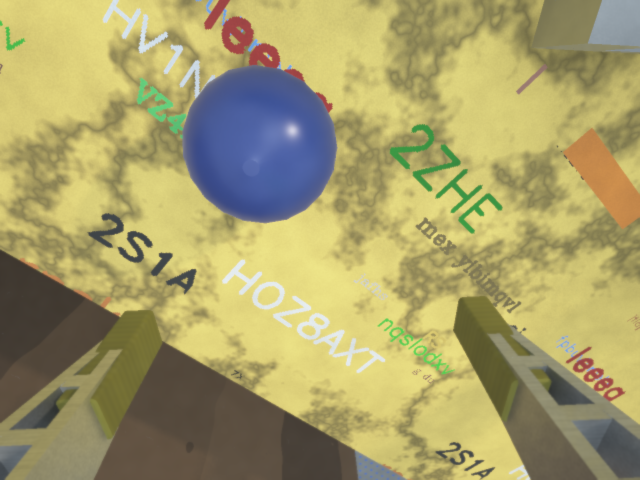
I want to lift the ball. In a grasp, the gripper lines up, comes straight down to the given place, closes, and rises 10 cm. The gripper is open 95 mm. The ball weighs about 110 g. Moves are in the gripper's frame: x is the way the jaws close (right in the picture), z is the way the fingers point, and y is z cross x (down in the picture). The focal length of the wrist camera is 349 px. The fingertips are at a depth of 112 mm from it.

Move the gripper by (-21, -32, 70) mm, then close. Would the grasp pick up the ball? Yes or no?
Yes

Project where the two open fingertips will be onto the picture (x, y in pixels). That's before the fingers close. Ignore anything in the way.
(155, 172) and (362, 164)

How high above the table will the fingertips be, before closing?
44 mm

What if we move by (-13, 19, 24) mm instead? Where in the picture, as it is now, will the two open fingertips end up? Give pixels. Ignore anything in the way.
(159, 325) and (395, 315)

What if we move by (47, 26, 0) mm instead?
(309, 378) and (576, 366)

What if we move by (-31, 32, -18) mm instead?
(61, 447) and (363, 434)

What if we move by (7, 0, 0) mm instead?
(180, 326) and (476, 313)

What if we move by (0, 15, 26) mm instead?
(192, 312) and (425, 302)

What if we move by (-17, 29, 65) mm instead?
(187, 288) and (368, 281)

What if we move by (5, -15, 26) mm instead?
(191, 248) and (449, 238)
